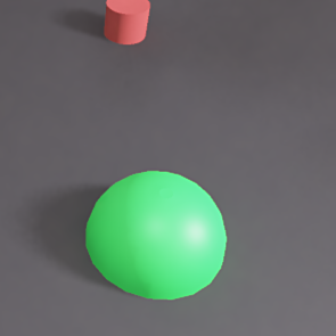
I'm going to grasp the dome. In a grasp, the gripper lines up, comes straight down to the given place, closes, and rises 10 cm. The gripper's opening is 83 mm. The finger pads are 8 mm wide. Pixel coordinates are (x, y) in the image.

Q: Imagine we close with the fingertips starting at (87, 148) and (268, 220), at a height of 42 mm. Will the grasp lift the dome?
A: No
